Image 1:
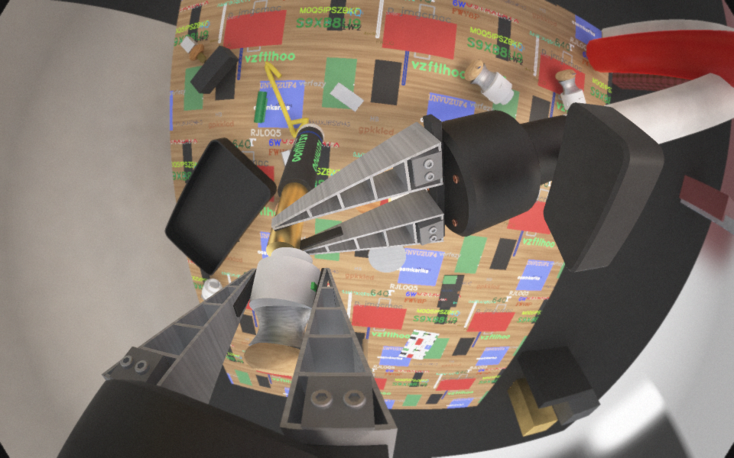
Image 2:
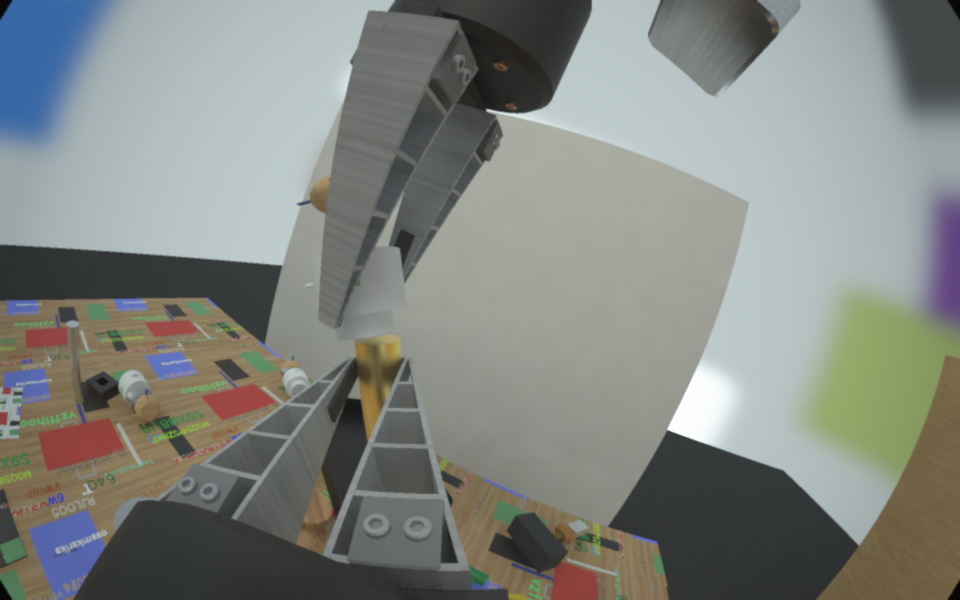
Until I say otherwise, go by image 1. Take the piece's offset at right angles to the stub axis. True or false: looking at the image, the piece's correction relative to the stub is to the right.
False

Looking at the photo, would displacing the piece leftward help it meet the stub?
Yes

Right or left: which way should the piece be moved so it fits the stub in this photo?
left

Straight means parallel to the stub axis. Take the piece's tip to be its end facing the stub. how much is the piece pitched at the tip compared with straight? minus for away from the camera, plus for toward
+8.0°

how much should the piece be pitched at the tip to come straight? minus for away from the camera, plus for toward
-8.0°
